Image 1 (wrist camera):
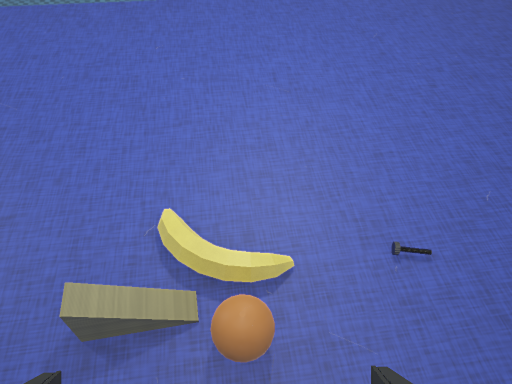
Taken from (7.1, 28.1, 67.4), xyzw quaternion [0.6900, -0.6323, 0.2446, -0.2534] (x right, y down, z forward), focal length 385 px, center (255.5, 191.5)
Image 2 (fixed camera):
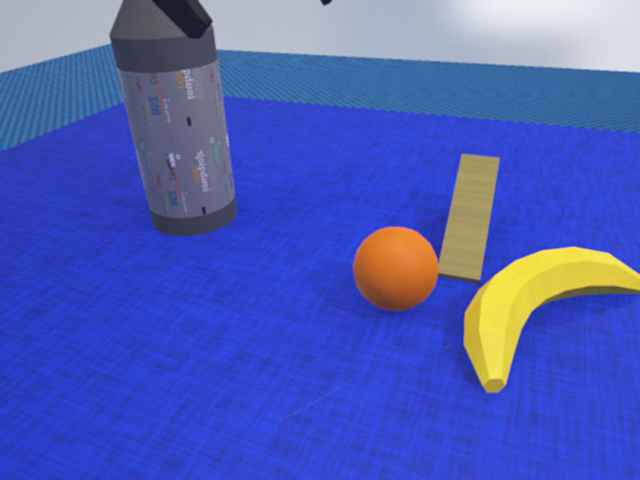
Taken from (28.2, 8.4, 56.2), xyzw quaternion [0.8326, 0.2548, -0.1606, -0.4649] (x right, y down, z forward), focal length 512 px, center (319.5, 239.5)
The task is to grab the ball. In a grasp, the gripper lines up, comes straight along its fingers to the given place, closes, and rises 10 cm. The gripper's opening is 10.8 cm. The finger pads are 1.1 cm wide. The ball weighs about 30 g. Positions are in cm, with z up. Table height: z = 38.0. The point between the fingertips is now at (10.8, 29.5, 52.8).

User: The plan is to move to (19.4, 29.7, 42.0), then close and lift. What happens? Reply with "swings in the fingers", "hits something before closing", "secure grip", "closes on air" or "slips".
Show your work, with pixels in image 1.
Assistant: Open fingertips: (164, 297) and (316, 295)
Their height above the table: 4.0 cm
Way in: clear.
The fingers overlap it by 1.2 cm from their tips.
They meet a corner or a slope.
That's too steep for friction to hold.
Answer: slips
